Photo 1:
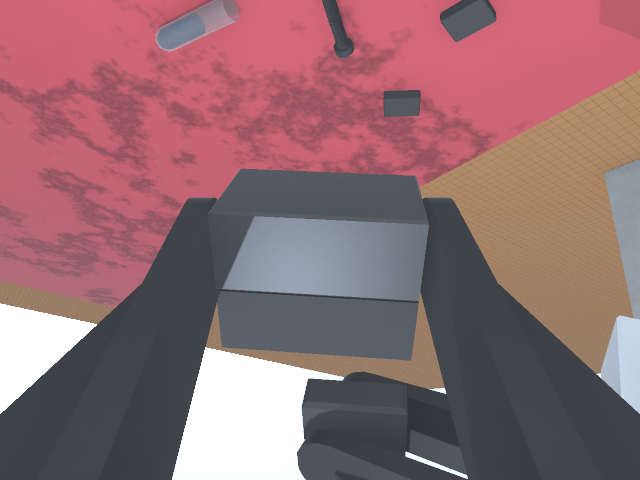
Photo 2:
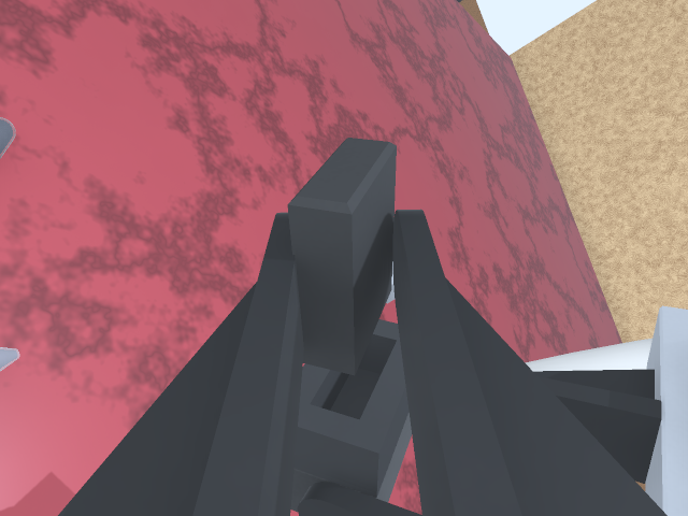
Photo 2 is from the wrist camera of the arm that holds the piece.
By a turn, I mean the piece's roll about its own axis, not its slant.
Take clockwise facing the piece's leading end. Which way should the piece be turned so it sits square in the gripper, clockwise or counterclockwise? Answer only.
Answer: Clockwise
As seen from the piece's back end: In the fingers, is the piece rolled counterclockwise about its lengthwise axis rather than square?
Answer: No
